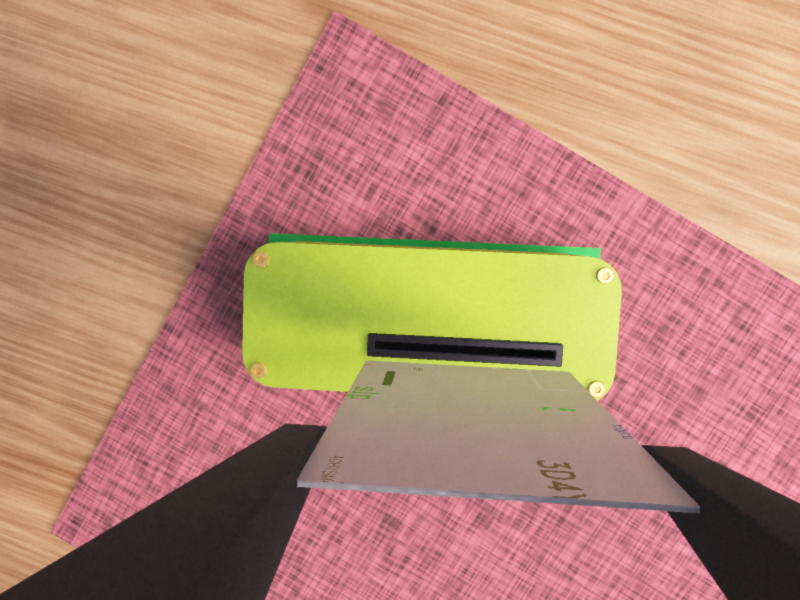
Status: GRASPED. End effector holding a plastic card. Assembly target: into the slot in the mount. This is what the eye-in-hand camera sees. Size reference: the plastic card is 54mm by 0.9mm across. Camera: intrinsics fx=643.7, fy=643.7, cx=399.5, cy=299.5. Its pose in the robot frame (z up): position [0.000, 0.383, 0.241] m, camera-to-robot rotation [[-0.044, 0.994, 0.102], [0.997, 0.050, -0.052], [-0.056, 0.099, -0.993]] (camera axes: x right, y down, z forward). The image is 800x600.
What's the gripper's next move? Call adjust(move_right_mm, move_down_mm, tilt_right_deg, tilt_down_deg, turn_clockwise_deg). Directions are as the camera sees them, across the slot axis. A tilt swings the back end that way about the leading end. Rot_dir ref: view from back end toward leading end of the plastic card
adjust(0.5, 0.2, 0, 0, 0)

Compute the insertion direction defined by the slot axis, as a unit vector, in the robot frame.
[0.00, 0.00, -1.00]

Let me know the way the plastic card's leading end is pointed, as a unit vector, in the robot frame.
[0.00, 0.00, -1.00]

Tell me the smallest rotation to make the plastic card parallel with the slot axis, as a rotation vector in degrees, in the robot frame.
[0, 0, 0]

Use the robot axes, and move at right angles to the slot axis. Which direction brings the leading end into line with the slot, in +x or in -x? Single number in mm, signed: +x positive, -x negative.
0

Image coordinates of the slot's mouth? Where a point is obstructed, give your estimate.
[464, 350]

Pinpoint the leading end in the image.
[466, 367]

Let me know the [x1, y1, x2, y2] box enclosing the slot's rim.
[375, 342, 554, 358]

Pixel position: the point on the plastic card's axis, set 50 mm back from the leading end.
[478, 420]

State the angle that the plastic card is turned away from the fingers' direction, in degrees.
0°

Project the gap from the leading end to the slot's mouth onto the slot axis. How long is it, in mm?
Can't tell exactly from nearly end-on: roughly 9 to 30 mm. A look from the side would settle it.

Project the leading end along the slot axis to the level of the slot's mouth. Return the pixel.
[462, 349]

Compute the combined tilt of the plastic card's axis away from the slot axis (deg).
0°
